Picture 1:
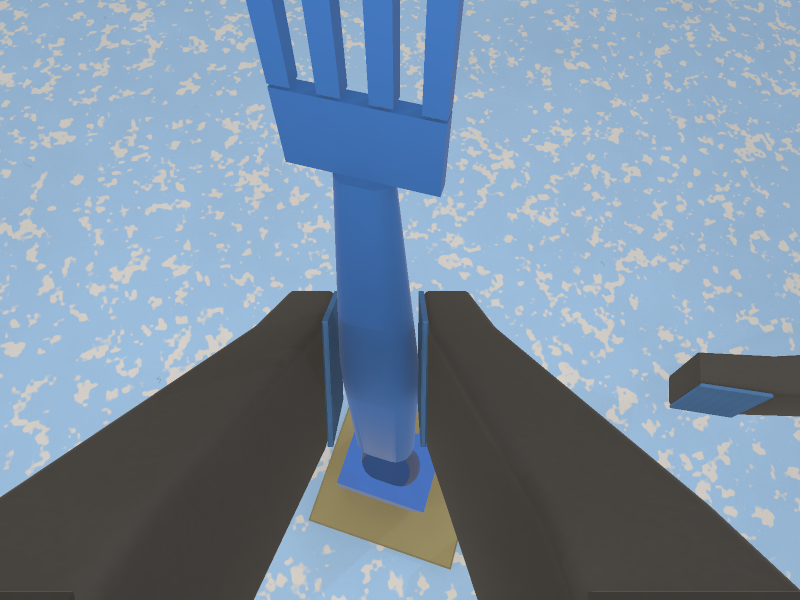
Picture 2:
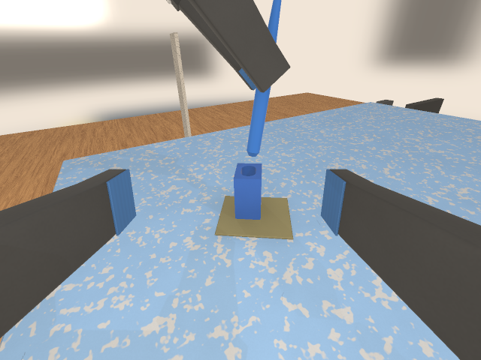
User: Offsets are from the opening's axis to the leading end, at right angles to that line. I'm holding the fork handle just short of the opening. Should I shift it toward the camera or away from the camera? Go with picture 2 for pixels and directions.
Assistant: I should shift it toward the camera.
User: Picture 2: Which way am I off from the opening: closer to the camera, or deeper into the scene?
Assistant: Deeper into the scene.
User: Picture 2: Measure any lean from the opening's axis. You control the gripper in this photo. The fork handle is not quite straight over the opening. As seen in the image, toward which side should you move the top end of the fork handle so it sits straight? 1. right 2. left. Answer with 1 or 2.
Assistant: 2
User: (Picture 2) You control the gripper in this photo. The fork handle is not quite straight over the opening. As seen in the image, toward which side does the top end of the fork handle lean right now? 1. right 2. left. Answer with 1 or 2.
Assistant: 1
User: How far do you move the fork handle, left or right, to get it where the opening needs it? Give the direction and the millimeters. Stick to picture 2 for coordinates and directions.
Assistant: 3 mm left
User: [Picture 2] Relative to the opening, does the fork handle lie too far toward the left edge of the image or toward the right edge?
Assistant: It lies too far toward the right edge.
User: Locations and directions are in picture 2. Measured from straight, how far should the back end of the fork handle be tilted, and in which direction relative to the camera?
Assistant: 7°, toward the camera
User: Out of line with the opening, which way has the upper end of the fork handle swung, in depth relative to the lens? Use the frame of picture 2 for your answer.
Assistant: Away from the lens
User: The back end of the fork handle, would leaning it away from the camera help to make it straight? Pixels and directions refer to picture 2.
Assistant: No
